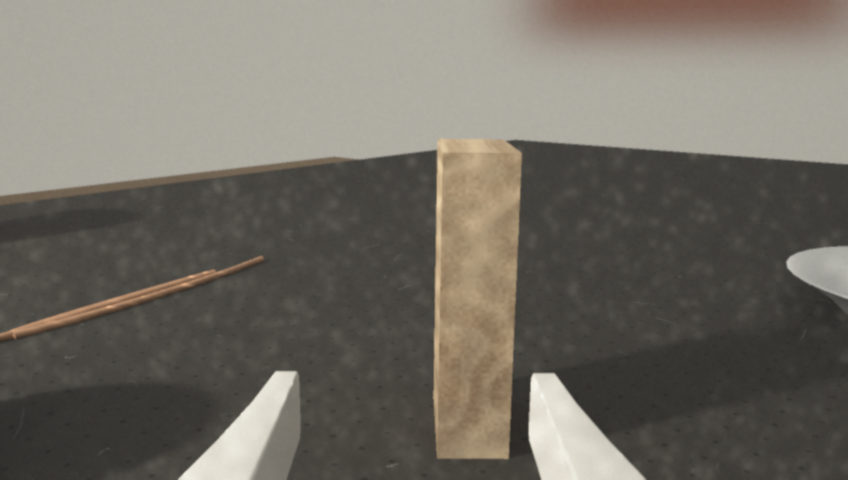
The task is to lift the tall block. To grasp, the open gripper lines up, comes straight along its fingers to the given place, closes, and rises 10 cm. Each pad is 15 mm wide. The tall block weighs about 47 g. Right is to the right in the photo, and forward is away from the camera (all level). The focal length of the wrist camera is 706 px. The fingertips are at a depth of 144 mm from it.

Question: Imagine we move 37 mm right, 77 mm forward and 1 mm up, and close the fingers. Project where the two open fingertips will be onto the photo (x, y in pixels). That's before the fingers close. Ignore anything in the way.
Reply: (463, 286) and (614, 288)

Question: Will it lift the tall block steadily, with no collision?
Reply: No

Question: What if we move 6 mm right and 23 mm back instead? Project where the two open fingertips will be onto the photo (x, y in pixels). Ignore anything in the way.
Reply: (314, 462) and (586, 464)

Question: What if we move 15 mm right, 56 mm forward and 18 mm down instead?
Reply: (386, 374) and (550, 375)
